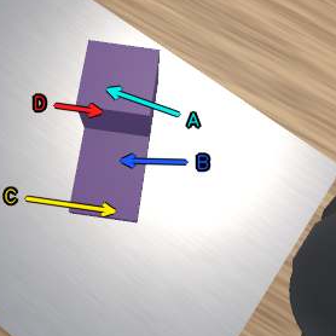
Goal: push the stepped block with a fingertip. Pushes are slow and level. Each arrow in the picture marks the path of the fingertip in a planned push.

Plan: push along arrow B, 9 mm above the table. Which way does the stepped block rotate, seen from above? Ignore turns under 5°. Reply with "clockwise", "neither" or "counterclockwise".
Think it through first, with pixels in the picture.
The push goes from [185, 162] to [123, 160].
In the picture, it goes mostly left.
The center of mass is at [118, 108]. Projected to the push's height, it's at [120, 116].
The push's line passes below the center of mass.
Pushing left, below the center of mass, turns it clockwise.
Answer: clockwise
